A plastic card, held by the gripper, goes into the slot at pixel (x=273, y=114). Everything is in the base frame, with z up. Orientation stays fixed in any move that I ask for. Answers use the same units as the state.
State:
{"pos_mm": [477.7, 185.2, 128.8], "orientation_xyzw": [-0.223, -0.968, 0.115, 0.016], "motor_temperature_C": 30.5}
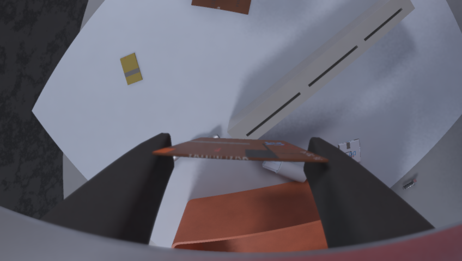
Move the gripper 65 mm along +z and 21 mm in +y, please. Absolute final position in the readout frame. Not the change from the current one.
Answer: [477.7, 206.2, 193.8]
